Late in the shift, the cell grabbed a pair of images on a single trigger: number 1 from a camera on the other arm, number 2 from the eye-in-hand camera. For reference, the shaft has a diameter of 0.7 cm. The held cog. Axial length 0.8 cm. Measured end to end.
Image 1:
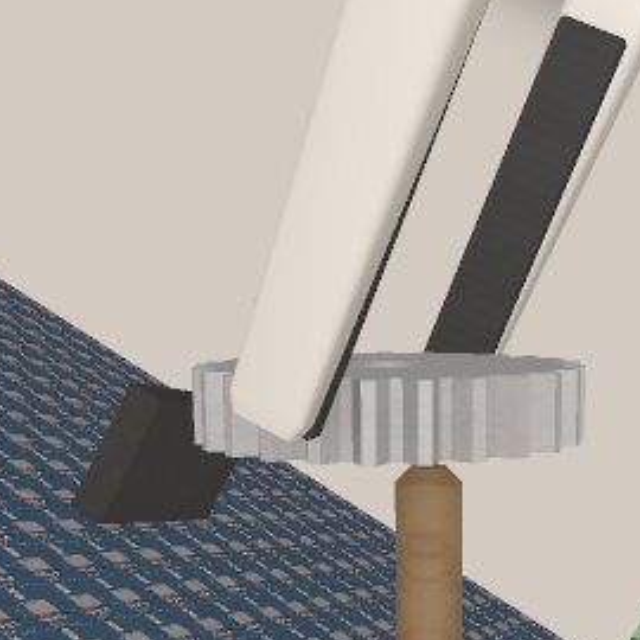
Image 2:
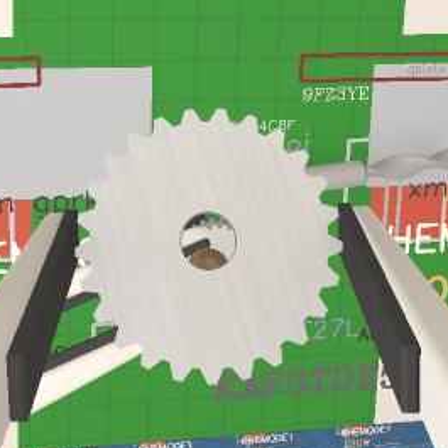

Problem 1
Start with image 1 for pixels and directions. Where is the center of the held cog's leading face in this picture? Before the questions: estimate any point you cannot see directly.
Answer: (390, 436)
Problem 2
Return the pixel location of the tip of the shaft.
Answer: (428, 466)
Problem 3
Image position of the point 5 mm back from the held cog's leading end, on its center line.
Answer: (389, 389)
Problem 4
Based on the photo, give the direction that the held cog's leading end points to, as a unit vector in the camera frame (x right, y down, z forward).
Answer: [0.00, 0.98, 0.18]
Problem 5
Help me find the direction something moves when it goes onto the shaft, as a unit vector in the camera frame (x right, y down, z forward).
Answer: [0.00, 0.98, 0.18]
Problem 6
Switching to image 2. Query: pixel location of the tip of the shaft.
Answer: (208, 270)
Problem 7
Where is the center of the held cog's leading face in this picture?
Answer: (208, 241)
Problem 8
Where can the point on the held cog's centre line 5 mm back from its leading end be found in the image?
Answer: (208, 241)
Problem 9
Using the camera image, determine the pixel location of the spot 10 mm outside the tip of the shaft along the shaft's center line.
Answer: (208, 270)
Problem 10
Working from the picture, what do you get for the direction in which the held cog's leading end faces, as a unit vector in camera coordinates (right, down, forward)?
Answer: [0.02, 0.27, 0.96]
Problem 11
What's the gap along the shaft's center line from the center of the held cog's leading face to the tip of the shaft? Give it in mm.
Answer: 2.9 mm
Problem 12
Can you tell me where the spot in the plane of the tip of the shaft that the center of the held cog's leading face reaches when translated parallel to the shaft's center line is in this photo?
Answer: (208, 241)
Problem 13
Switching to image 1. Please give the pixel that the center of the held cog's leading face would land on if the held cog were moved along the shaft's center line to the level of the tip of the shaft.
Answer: (390, 463)
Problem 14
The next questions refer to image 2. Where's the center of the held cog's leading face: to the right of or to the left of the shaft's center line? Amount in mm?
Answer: right, 0.1 mm
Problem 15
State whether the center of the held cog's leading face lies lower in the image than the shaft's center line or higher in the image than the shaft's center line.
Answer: higher
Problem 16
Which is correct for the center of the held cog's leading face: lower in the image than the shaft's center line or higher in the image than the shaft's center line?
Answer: higher
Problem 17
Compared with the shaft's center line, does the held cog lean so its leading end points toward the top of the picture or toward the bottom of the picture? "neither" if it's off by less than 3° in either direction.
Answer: neither
